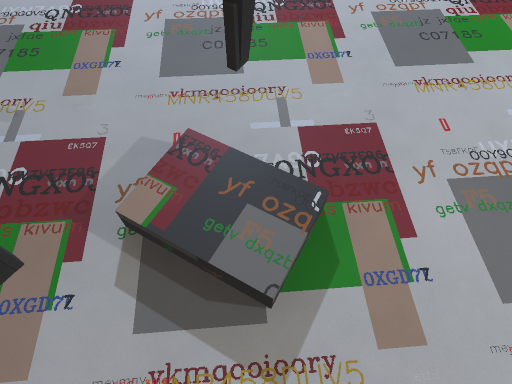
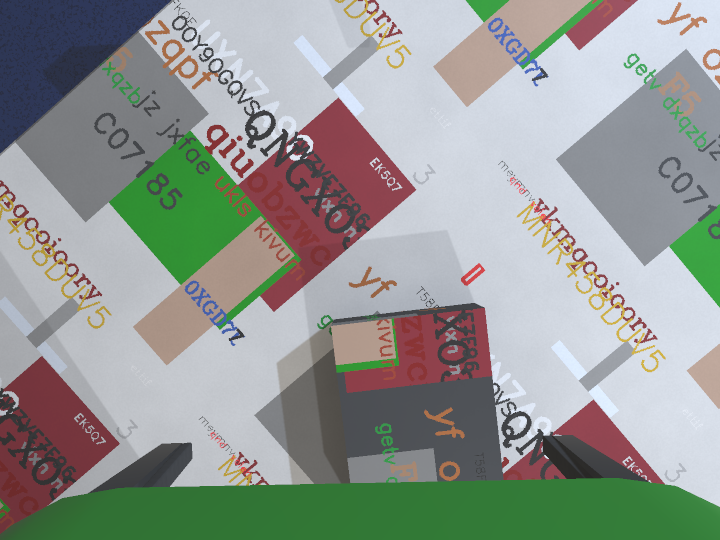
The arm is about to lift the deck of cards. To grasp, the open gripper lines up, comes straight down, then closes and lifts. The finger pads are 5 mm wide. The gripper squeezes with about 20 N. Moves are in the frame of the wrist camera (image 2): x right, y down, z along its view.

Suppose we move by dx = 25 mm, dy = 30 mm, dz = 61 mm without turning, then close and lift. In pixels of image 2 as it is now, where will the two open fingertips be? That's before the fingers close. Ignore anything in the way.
[308, 466] and [544, 462]

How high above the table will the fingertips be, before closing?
7 mm

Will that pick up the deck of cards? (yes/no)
yes
